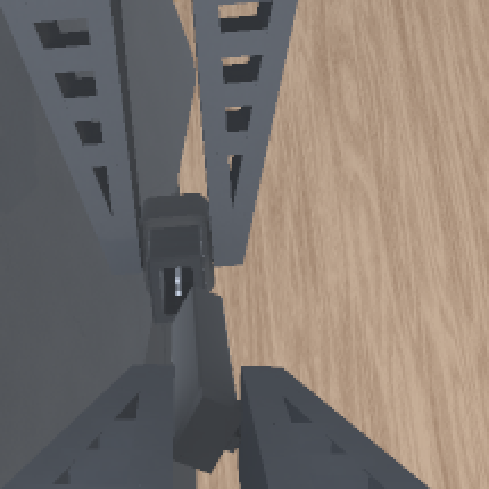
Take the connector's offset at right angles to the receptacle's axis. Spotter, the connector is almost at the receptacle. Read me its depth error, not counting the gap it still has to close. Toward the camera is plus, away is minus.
+2 mm
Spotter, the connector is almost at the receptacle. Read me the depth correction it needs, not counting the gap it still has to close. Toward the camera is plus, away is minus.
-2 mm
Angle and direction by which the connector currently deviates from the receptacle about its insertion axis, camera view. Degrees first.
30.0° clockwise
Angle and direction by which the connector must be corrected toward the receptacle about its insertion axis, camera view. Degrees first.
30.0° counterclockwise
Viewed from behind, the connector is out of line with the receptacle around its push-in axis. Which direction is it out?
Clockwise
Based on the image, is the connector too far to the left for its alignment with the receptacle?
No
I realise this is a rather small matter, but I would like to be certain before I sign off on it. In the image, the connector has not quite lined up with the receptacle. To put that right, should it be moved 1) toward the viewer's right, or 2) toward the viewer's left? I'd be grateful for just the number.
2
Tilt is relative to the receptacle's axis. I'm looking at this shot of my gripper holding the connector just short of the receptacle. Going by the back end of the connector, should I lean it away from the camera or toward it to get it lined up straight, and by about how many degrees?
Toward the camera, 1.8°
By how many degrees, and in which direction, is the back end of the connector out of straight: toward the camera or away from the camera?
1.8°, away from the camera
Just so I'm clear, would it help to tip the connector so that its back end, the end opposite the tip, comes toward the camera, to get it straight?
Yes
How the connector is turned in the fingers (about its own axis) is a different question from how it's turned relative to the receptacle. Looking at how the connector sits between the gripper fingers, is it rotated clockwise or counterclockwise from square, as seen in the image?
Clockwise
